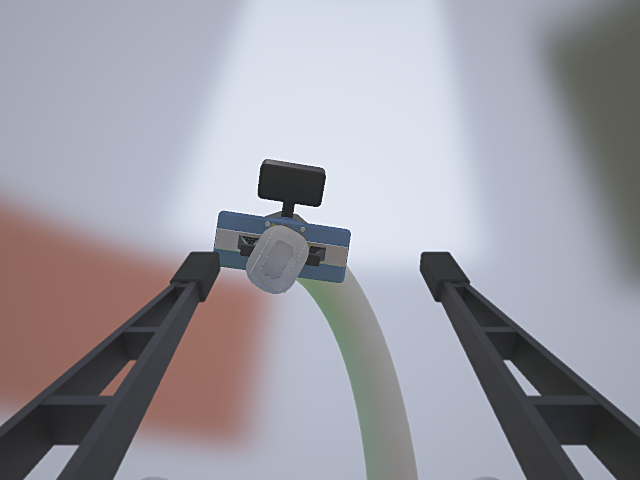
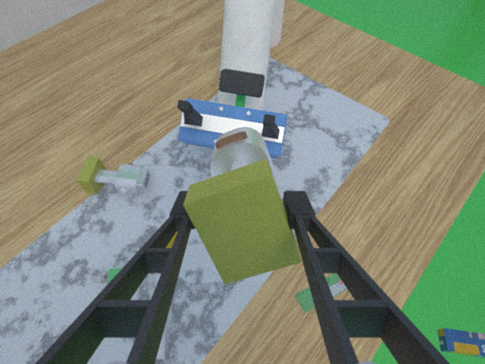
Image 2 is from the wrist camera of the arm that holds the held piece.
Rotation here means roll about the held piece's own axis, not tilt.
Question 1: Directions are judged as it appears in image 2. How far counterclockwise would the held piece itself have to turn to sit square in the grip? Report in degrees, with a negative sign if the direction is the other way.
-21
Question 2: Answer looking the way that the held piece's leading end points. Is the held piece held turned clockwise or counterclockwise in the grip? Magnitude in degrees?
counterclockwise, 21°
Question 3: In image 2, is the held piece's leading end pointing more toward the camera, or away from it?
away
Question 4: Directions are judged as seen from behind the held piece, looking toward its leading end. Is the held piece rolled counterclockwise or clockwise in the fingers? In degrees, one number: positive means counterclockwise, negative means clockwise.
21
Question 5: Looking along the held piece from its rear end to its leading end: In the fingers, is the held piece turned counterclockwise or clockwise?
counterclockwise
